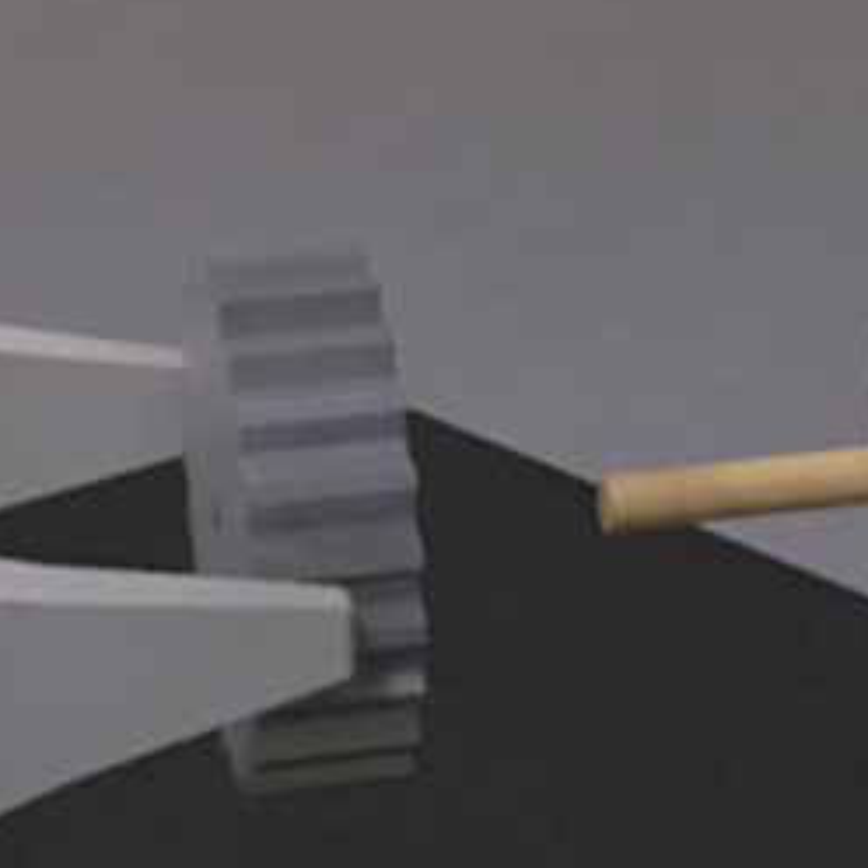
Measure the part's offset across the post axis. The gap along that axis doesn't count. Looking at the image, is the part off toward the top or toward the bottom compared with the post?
It's off toward the top of the image.

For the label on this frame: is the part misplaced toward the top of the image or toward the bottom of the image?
Top

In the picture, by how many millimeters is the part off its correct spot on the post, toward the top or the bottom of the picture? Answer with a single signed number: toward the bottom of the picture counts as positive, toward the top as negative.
-2.1 mm
